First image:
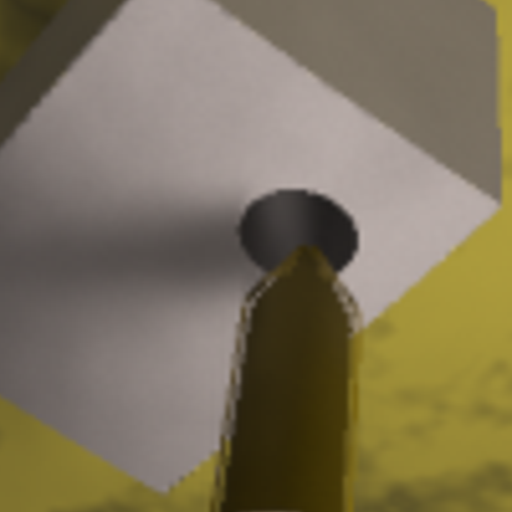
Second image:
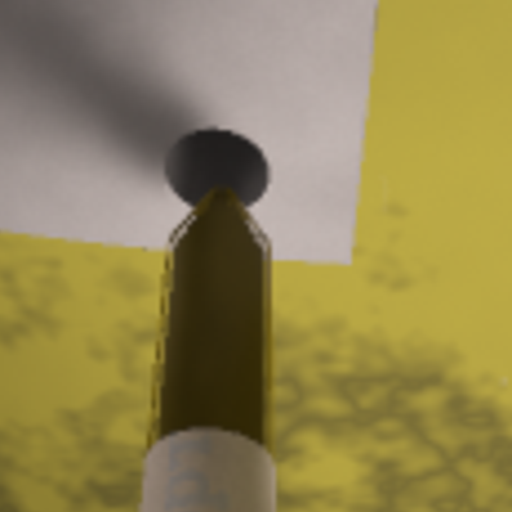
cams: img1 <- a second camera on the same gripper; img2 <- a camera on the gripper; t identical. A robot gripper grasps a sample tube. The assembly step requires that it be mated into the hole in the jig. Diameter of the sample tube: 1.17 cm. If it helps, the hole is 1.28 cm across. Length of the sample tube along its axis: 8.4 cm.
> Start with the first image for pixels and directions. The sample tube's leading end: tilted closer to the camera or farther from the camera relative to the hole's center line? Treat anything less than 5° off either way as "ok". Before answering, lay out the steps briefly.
If it were straight, the sample tube would be seen about 40° from end-on
It's seen about 38° from end-on
Its back end leans 40 - 38 = 2° closer to the camera, so its leading end points farther from the camera
Answer: ok

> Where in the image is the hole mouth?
(298, 236)

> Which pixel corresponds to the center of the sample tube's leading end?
(307, 255)

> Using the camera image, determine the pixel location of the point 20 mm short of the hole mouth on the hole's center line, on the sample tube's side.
(276, 363)

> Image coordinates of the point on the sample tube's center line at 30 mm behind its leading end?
(287, 457)

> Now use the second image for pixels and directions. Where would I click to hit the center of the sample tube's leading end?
(222, 194)

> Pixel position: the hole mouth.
(217, 172)

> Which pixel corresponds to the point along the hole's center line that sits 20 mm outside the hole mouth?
(201, 281)

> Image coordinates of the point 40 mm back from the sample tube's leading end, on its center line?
(210, 453)

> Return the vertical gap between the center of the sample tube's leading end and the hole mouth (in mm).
3.2 mm

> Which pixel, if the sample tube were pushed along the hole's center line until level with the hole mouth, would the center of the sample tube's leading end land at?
(224, 179)

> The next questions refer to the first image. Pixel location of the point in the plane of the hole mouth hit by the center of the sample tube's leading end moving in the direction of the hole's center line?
(310, 236)
